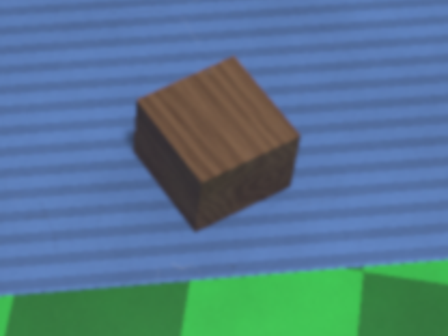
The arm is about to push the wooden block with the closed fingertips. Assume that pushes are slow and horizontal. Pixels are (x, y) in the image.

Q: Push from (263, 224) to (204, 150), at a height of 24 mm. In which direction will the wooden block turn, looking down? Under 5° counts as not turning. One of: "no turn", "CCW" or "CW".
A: CW
